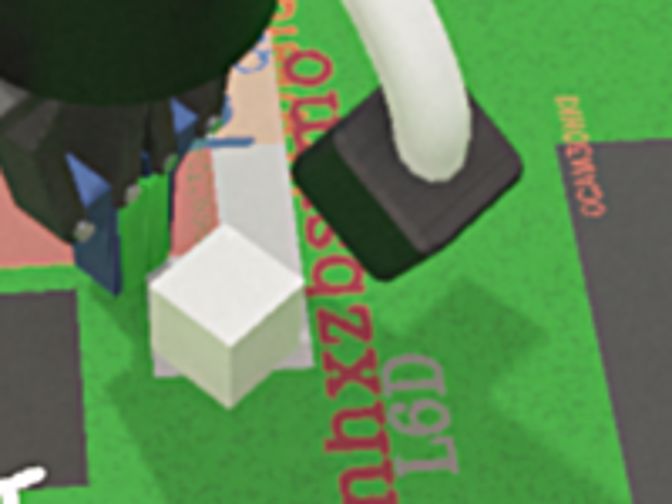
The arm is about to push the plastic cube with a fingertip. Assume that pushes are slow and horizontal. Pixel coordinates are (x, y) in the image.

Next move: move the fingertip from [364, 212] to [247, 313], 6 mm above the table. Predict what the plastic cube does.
It slides along with almost no turn.
